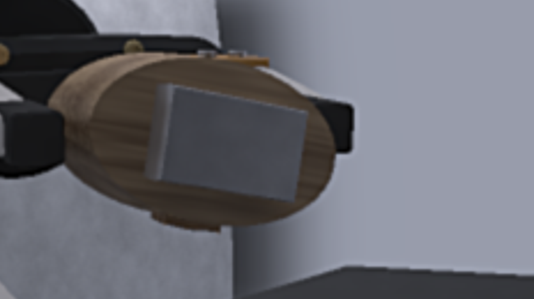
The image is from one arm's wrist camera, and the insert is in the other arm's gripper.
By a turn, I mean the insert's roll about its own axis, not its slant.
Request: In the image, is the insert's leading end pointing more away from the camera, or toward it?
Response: Toward
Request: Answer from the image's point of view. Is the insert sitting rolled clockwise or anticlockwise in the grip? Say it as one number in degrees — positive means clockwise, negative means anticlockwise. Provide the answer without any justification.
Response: +11
